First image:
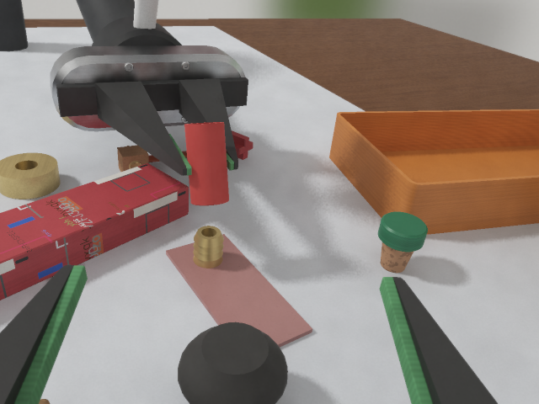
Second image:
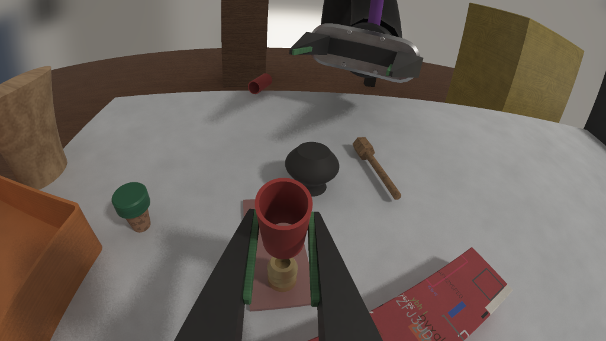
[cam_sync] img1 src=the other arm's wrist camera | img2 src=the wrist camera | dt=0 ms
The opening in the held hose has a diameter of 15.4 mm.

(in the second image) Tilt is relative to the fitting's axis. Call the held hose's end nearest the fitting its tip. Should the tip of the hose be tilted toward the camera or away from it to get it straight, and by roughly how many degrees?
Toward the camera, 21.2°
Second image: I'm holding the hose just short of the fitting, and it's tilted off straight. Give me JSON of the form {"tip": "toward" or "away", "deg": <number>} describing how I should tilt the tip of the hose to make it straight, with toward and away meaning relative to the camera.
{"tip": "toward", "deg": 21.2}
